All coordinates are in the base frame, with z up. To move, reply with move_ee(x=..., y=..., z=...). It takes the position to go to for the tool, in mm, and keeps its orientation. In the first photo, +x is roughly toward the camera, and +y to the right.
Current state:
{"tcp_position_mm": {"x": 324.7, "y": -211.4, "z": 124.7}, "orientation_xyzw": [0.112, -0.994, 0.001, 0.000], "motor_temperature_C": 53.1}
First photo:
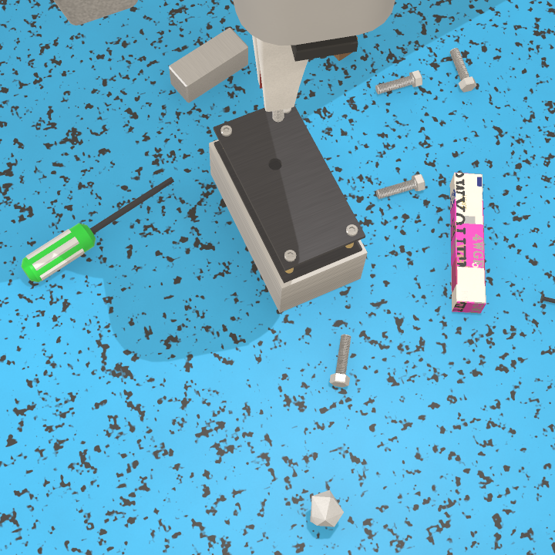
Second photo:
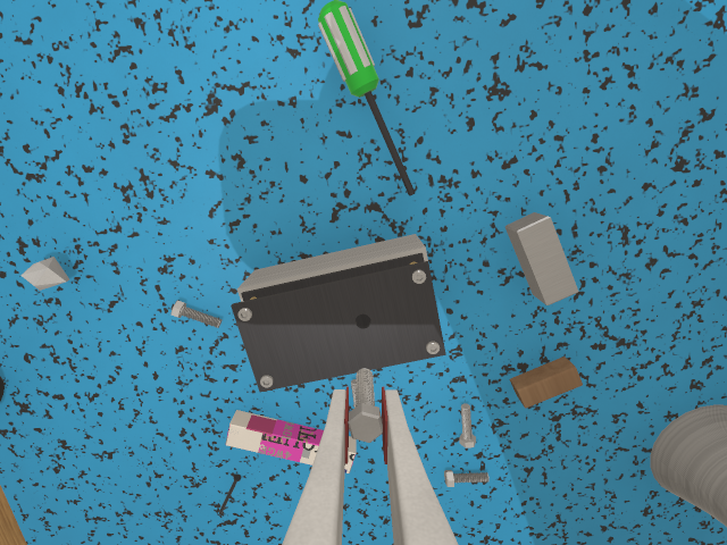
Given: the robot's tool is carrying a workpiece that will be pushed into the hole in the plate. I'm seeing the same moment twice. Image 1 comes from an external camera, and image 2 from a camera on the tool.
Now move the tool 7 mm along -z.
move_ee(x=324.7, y=-211.4, z=117.7)
